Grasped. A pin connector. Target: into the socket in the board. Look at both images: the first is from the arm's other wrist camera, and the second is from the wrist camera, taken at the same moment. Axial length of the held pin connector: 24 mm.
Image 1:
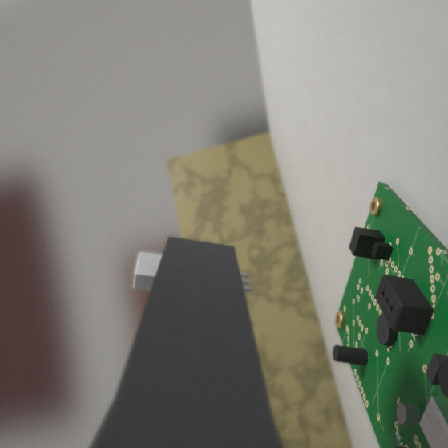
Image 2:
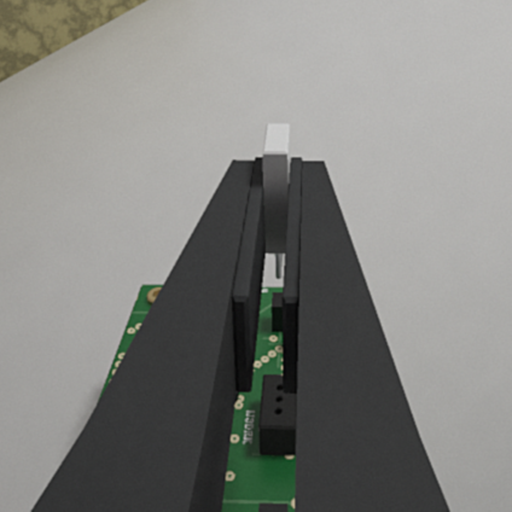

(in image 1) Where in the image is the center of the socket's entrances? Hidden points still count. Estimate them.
(386, 301)

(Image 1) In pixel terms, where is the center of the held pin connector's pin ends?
(249, 282)

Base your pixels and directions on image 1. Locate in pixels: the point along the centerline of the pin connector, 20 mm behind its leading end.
(155, 271)

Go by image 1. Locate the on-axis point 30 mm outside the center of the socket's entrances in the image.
(249, 280)

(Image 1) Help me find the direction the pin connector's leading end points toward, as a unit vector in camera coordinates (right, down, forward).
[0.99, 0.13, 0.07]

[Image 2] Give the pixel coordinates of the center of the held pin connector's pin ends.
(279, 266)

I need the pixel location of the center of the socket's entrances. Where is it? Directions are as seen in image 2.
(278, 398)

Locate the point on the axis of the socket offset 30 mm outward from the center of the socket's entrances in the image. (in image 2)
(277, 261)

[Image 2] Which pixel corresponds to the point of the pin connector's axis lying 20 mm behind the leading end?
(276, 159)

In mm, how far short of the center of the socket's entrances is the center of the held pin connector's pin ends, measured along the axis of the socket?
30.0 mm

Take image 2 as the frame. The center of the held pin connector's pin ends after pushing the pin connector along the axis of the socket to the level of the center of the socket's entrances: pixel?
(280, 404)

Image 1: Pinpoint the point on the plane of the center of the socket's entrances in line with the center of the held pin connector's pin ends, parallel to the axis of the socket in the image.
(389, 303)

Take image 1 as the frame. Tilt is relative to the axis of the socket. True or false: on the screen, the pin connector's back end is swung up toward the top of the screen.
False

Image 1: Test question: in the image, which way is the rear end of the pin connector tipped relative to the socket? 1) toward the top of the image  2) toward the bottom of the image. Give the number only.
2

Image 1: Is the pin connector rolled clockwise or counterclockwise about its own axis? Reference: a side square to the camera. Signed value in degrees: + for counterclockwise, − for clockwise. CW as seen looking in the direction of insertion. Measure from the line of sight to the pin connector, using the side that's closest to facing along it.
-33

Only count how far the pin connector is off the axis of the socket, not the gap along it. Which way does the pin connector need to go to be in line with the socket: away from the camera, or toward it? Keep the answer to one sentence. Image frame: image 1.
It needs to go away from the camera.

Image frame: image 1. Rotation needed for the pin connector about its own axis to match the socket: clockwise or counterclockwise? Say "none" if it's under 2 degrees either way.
none

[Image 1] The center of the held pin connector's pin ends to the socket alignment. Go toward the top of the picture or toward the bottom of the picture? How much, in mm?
up, 0.3 mm

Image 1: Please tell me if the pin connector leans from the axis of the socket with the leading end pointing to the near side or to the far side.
far side

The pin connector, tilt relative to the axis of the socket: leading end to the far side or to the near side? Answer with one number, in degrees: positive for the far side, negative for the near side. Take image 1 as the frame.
2
